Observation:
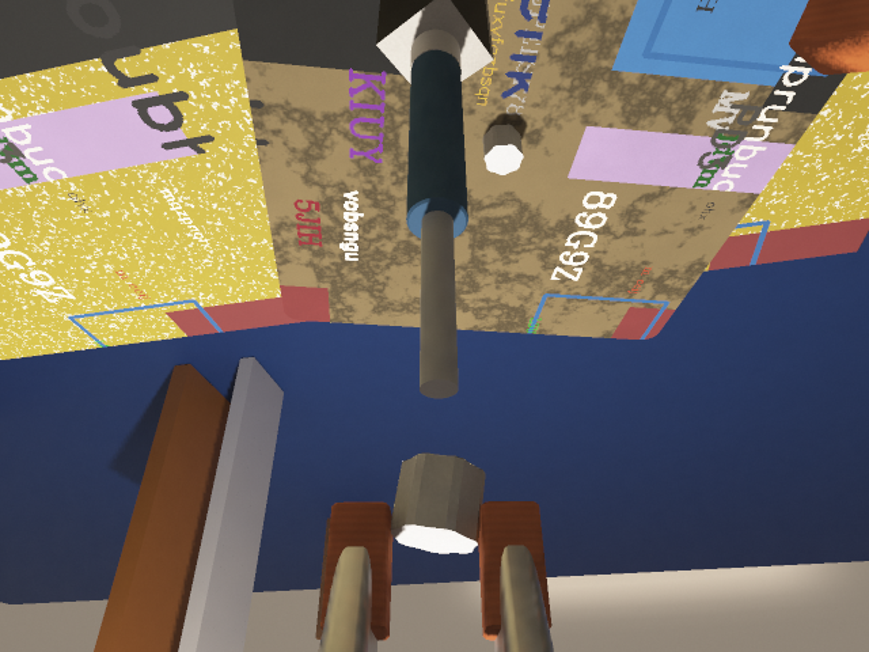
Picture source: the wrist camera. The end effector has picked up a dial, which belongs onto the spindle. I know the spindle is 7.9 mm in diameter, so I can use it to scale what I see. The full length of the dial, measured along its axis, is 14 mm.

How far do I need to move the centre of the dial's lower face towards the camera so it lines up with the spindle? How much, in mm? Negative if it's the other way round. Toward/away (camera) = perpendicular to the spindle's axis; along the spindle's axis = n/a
10
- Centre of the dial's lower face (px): [443, 470]
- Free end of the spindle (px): [439, 389]
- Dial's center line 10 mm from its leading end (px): [436, 519]
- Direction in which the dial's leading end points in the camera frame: [0.15, -0.81, 0.57]
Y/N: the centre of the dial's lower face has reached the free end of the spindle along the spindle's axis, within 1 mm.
No
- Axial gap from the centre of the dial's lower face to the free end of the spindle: 13 mm
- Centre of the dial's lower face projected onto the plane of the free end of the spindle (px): [442, 411]
